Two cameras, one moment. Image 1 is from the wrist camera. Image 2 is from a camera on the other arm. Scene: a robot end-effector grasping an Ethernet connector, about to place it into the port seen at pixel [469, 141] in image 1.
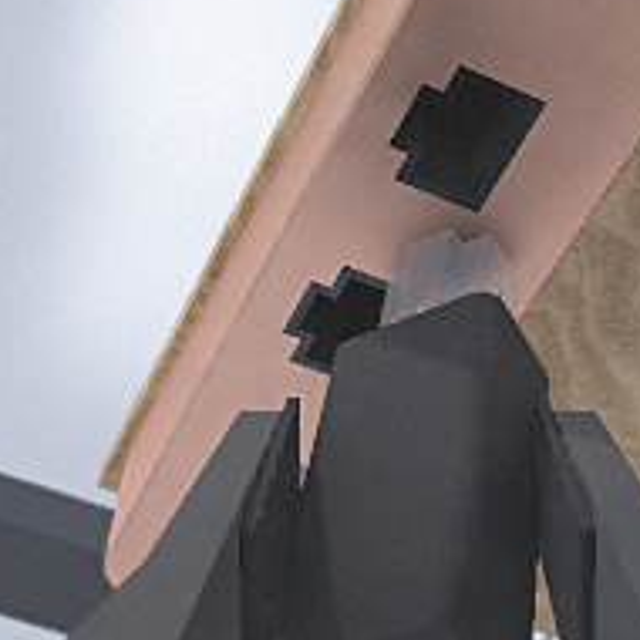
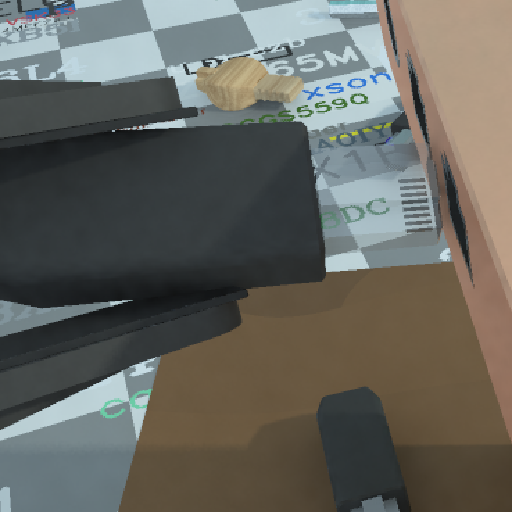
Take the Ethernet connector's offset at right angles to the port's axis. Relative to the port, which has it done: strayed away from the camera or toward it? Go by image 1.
away

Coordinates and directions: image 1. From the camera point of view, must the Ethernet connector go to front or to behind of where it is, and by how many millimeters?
To front, 15.7 mm

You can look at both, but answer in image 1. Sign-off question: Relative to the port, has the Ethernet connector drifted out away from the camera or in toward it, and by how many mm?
Out away from the camera, 15.7 mm

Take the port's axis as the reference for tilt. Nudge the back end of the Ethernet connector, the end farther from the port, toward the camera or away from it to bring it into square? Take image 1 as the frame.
Away from it

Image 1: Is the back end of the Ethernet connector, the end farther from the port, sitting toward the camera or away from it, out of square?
Toward the camera

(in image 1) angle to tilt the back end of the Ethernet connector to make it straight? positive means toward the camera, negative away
-3°

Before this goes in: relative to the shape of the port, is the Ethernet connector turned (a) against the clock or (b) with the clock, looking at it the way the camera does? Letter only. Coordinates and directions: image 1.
b

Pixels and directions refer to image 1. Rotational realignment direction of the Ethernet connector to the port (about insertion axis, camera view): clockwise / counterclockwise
counterclockwise

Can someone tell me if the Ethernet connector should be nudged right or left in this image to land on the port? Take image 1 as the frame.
It should be nudged right.

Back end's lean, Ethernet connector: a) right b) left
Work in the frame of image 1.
b
